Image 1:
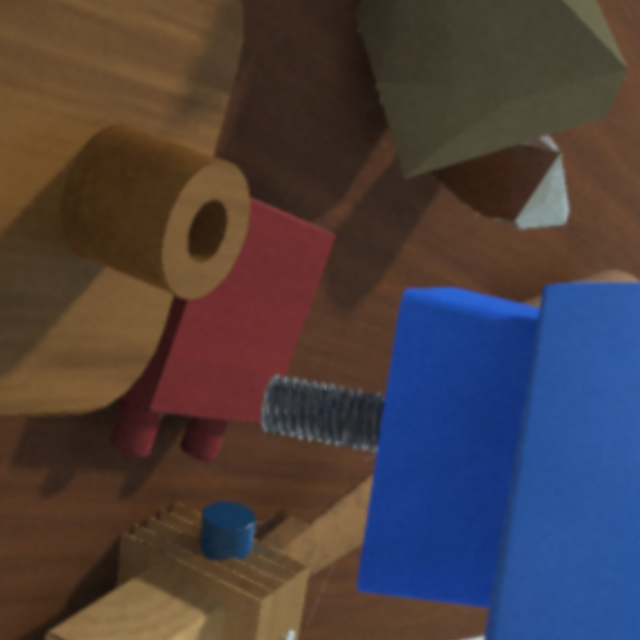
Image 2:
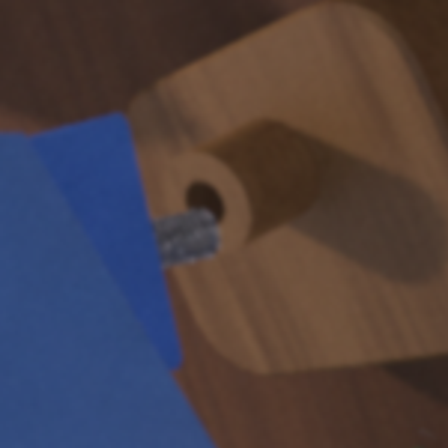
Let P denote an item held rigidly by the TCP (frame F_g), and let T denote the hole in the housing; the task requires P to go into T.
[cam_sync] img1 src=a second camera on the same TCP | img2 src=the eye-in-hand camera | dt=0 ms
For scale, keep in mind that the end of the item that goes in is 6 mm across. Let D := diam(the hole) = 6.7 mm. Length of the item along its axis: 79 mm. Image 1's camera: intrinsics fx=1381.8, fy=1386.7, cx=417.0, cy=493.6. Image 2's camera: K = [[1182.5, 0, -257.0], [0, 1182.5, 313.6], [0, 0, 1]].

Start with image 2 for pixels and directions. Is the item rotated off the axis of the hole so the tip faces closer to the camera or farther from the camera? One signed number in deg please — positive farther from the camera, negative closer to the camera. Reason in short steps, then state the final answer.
If it were straight, the item would be seen about 49° from end-on
It's seen about 58° from end-on
Its rear end leans 58 - 49 = 9° farther from the camera, so its tip points closer to the camera
Final answer: -9
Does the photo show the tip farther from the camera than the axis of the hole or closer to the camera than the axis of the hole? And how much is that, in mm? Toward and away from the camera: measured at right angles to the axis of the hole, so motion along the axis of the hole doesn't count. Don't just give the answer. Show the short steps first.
Image 2: tip at [206, 233], hole at [204, 204]
Image 1: tip at [270, 403], hole at [207, 231]
Let g be the gap along the axis, d the offset away from image 2's camera, and s the offset downward in image 2
s ≈ 3.3 mm
In image 2 it looks 1.4 mm out along the axis: 0.75 g + 0.66 d - 0.01 s = 1.4
In image 1 it looks 13.6 mm across the axis (down is positive): -0.97 d + 0.24 s = 13.6
Solving: g = 13.5 mm, d = -13.2 mm
Final answer: 13.2 mm closer
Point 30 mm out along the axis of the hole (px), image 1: [461, 330]
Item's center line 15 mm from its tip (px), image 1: [415, 430]
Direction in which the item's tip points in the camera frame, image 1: [-0.97, -0.19, 0.17]
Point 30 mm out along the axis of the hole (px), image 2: [30, 292]
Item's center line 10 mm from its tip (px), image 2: [129, 249]
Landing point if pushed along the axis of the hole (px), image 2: [286, 191]
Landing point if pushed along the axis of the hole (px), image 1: [162, 356]
